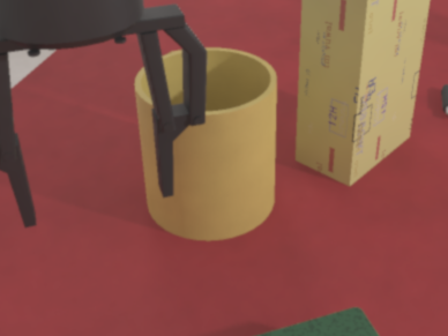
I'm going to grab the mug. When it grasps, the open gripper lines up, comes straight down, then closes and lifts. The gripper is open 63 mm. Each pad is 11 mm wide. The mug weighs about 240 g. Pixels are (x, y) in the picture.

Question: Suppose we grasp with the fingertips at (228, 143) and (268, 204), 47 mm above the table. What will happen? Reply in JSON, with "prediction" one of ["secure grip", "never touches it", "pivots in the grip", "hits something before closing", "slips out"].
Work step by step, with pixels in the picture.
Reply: Way in: clear.
The fingers overlap it by 43 mm from their tips.
Width at the pads: 5 mm
Once gripped, the pads press on it head-on.
Weight: about 240 g
Center of mass: (206, 145), 46 mm horizontally from the middle of where it's gripped
The pads can hold that.
Answer: {"prediction": "secure grip"}
